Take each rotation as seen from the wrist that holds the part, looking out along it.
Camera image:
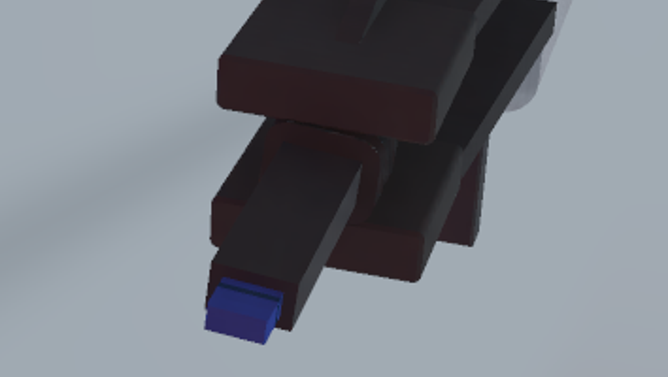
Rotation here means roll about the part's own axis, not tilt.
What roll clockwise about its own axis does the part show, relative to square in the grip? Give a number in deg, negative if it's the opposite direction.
-5
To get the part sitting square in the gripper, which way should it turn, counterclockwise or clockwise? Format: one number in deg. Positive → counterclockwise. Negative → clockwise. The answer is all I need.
-5
